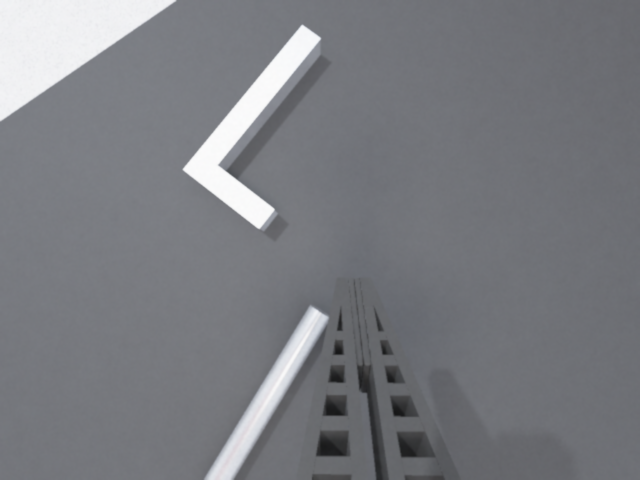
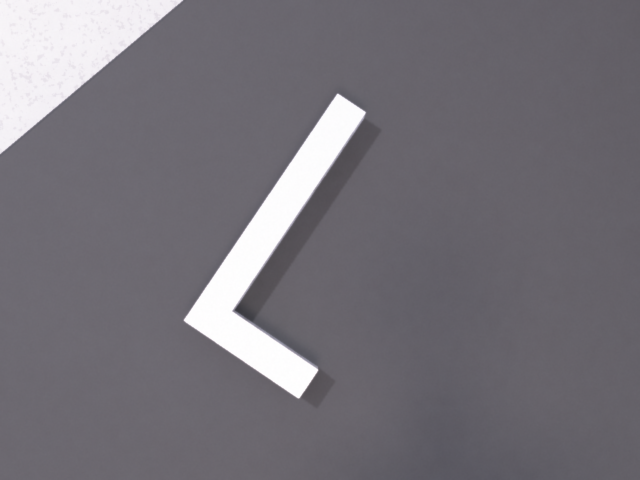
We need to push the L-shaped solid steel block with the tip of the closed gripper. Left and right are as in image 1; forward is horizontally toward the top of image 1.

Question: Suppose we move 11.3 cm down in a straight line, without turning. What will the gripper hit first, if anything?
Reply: Nothing
